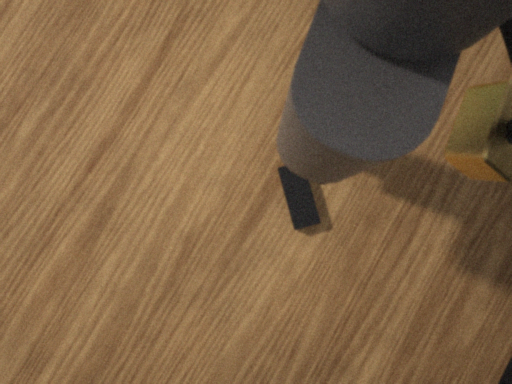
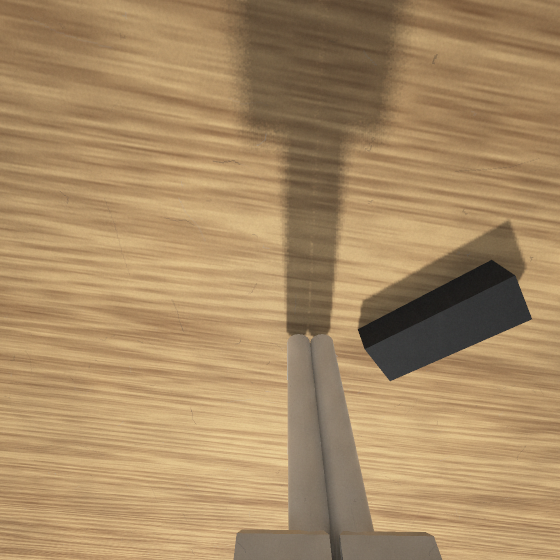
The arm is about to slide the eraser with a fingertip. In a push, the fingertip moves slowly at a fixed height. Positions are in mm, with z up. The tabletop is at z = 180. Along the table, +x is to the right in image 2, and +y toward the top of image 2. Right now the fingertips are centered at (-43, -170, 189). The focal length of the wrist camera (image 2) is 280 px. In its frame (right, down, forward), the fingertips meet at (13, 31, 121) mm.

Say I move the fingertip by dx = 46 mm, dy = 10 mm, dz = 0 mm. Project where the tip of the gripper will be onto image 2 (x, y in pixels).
(422, 335)

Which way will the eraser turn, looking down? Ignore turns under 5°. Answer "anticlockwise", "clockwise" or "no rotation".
no rotation

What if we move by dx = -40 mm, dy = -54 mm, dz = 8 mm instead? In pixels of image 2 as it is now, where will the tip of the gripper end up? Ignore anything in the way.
(225, 441)
